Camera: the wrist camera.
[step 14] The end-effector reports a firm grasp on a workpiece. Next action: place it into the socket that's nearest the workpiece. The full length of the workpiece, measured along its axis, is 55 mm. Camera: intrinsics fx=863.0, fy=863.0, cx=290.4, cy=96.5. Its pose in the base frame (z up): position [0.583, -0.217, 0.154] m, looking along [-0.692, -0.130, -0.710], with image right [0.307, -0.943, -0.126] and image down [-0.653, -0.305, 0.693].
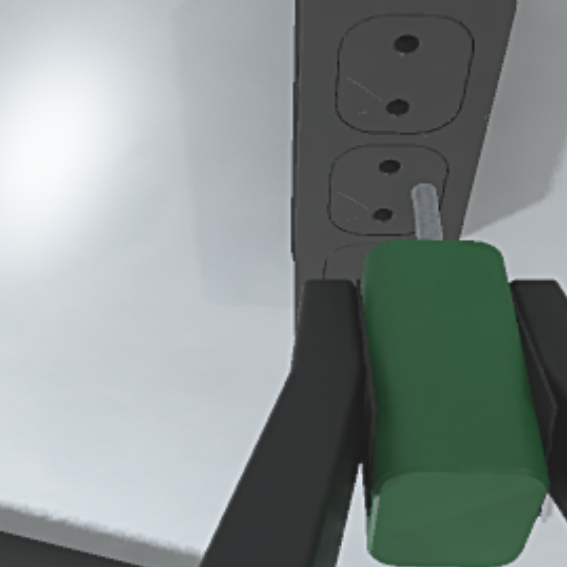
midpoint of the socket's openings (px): (402, 78)
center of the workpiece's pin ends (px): (418, 224)
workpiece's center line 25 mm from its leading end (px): (431, 339)
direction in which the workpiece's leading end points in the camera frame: [0.02, -0.65, 0.76]
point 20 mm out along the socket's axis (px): (411, 145)
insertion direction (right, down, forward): [0.01, -0.70, 0.71]
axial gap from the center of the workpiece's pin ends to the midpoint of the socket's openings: 39.2 mm
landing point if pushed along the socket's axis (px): (400, 80)
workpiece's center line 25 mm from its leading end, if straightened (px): (433, 344)
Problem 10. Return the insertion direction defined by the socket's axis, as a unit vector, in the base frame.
[-0.04, 0.12, -0.99]
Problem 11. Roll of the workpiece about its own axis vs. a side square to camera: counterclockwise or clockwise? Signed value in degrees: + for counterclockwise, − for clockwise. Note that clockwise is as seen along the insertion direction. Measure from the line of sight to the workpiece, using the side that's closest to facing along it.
-10
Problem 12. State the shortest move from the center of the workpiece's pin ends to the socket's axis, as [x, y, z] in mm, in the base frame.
[0.9, 0.0, 0.0]
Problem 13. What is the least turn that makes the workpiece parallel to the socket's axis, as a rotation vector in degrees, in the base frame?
[2, -3, 0]
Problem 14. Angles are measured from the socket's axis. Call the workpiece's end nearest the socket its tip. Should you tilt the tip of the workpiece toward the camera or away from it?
toward
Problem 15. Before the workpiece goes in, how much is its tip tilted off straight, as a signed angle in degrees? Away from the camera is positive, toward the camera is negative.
+4°
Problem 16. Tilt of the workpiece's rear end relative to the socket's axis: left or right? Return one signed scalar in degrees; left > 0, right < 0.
0
